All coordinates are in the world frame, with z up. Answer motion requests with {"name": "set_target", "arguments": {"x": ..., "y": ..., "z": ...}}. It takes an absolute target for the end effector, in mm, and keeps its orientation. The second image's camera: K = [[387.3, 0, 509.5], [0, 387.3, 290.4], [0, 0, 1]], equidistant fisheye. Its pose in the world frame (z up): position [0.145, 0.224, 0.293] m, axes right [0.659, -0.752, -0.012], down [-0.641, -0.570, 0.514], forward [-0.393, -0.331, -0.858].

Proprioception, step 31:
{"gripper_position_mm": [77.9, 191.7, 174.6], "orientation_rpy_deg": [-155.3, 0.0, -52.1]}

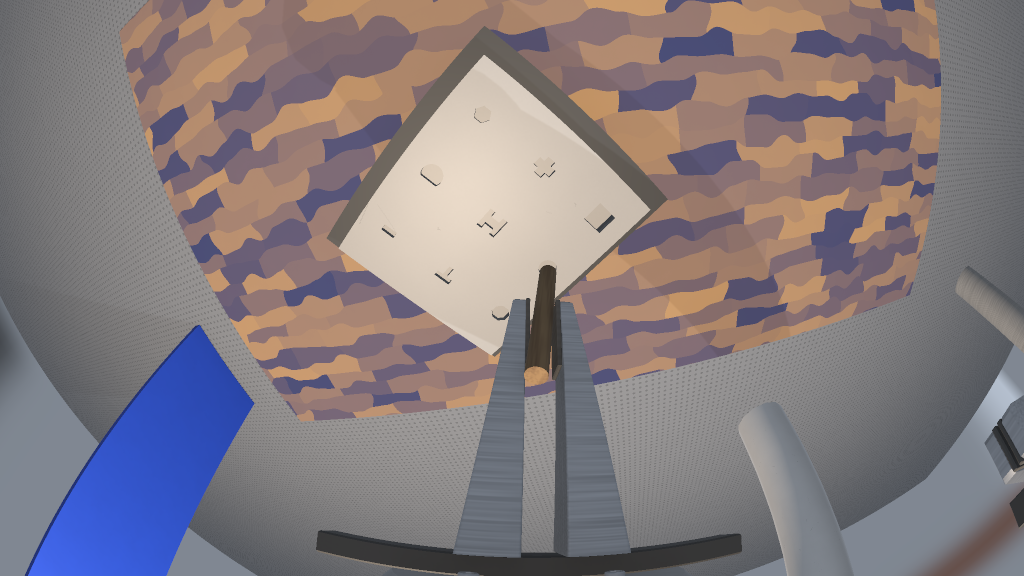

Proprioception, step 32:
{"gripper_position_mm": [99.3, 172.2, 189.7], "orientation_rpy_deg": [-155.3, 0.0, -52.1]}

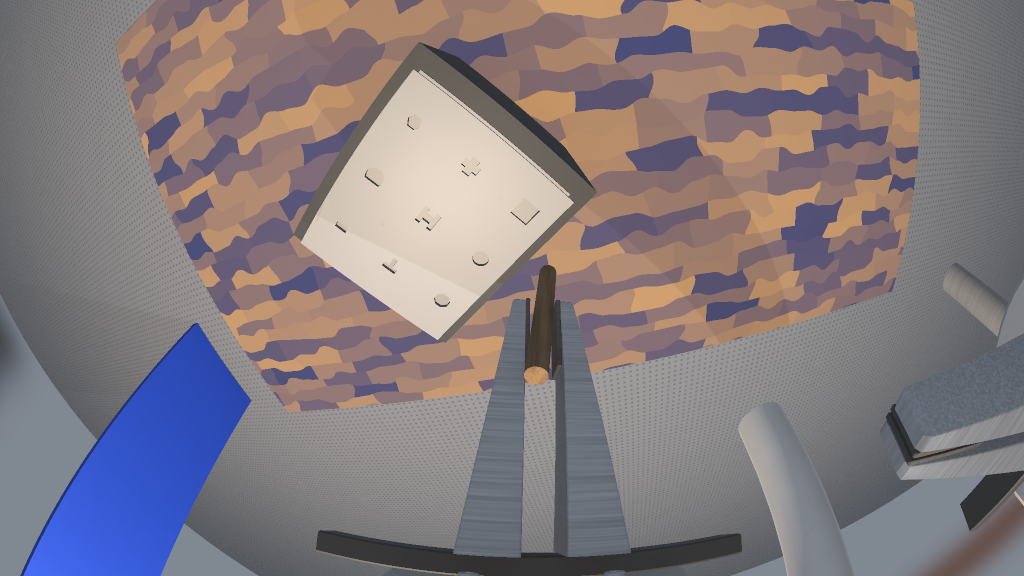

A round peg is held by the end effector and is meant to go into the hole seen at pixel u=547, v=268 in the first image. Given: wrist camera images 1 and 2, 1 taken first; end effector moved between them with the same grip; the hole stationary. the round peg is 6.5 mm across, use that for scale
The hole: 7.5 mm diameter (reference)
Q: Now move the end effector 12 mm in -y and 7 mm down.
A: {"name": "set_target", "arguments": {"x": 99.3, "y": 160.2, "z": 182.7}}

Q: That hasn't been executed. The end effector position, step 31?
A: [77.9, 191.7, 174.6]
